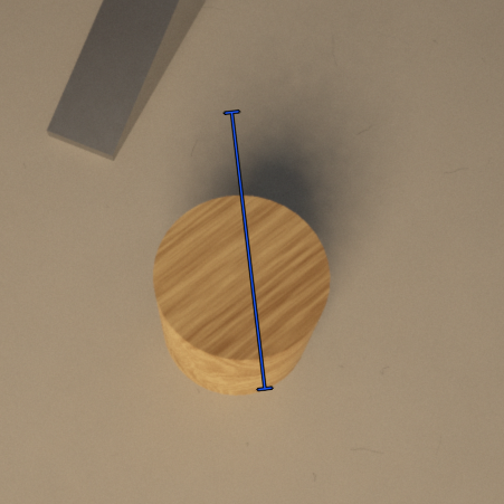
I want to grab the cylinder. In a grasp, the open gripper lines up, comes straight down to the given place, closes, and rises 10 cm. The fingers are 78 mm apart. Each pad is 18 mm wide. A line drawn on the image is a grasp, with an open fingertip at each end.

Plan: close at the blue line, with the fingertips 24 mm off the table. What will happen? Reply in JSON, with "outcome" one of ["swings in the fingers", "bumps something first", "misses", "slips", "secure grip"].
{"outcome": "secure grip"}
